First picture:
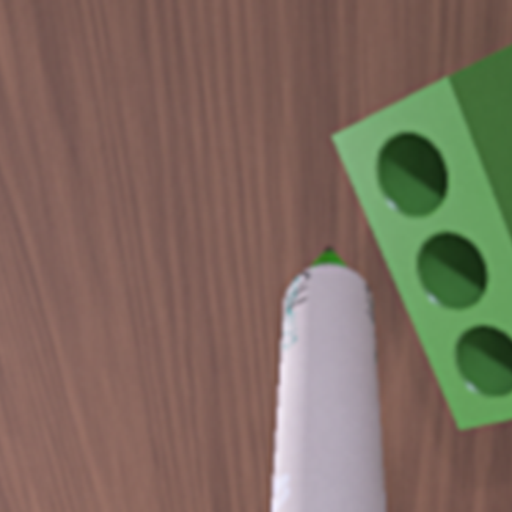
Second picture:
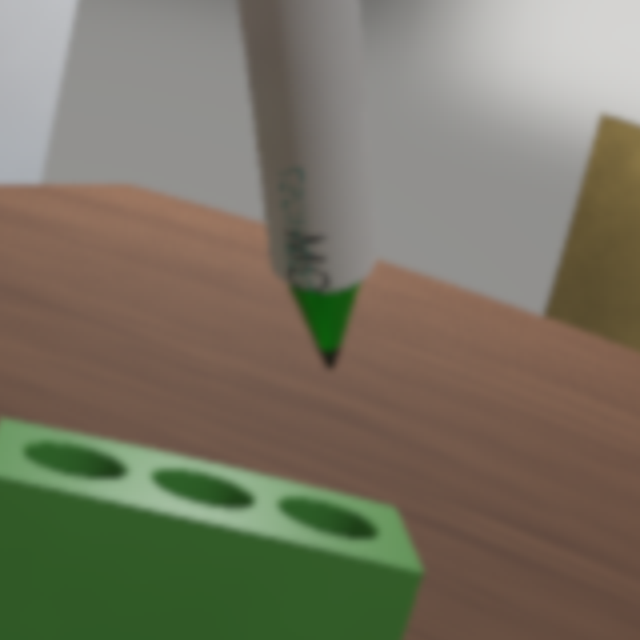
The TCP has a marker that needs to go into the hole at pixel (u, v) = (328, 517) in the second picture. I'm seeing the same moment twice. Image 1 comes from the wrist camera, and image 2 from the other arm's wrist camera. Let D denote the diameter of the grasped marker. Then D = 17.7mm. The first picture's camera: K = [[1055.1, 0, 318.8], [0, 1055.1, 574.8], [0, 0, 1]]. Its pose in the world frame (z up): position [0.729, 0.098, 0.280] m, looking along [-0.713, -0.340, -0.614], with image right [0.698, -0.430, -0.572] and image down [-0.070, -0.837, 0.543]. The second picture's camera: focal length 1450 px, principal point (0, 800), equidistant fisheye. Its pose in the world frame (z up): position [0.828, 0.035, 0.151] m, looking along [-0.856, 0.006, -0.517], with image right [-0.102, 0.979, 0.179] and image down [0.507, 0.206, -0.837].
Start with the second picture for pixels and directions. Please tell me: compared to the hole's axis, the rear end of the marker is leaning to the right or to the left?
left
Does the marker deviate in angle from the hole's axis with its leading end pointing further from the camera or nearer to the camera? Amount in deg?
further, 32°
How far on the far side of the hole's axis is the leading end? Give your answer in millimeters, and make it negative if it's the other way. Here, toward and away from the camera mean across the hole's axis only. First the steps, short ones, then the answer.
The second picture: leading end at (330, 366), hole at (328, 517)
The first picture: leading end at (329, 250), hole at (411, 175)
Let g be the gap along the axis, d the offset away from the second picture's camera, and s the offset to the right in the second picture
s ≈ -7.0 mm
In the second picture it looks 26.4 mm out along the axis: 0.96 g + 0.29 d = 26.4
In the first picture it looks 22.7 mm out along the axis: 0.59 g + 0.78 d - 0.22 s = 22.7
Solving: g = 25.0 mm, d = 8.2 mm
Answer: 8.2
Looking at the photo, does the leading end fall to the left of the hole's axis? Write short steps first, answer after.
Leading end at (330, 366), hole at (328, 517)
Gap along the axis ≈ 25.1 mm
Pushed straight in, it lands at (295, 493)
Its miss has a component of 38.3 px to the left
Scale that way ≈ 5.5 px/mm
Offset = 38.3 / 5.5 = 7.0 mm
Answer: yes
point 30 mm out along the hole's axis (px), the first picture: (336, 220)
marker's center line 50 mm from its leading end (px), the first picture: (329, 374)
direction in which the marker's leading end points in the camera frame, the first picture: [0.01, -0.68, 0.73]
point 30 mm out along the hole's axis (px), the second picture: (373, 359)
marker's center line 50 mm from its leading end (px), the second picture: (311, 132)
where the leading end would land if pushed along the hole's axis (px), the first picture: (390, 211)
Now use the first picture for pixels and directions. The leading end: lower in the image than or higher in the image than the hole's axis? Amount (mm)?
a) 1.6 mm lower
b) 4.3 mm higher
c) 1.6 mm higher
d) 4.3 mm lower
d
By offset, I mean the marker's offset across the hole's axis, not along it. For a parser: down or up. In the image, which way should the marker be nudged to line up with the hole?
up
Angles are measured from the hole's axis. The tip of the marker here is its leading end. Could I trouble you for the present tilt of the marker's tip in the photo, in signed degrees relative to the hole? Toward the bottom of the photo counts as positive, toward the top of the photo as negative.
-22°
